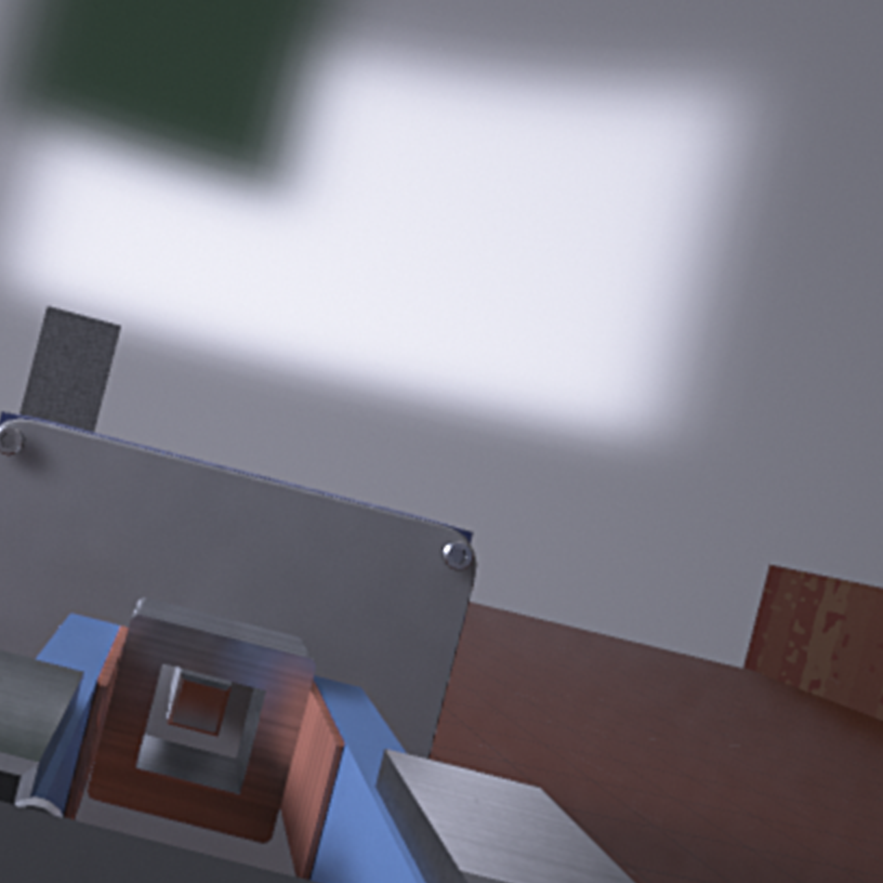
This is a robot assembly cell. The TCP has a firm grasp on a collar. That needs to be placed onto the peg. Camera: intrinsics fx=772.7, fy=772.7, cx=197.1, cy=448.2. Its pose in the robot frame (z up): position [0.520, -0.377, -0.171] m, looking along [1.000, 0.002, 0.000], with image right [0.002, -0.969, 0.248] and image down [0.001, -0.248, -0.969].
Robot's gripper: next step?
It's lined up and straight, so guide it straight on.
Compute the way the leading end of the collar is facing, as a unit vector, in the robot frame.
[1.00, 0.00, 0.00]
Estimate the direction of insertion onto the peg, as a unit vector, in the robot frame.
[1.00, 0.00, 0.00]
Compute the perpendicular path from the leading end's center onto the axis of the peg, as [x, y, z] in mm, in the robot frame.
[0.0, 0.0, -1.6]
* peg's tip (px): (199, 706)
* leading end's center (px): (201, 699)
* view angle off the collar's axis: 18°
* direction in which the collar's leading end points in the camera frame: [0.01, 0.00, 1.00]
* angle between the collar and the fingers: 0°
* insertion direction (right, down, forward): [0.00, 0.00, 1.00]
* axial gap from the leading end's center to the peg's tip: 1 mm
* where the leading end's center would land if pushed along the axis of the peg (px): (201, 697)
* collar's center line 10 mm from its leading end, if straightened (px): (201, 718)
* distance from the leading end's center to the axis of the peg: 2 mm
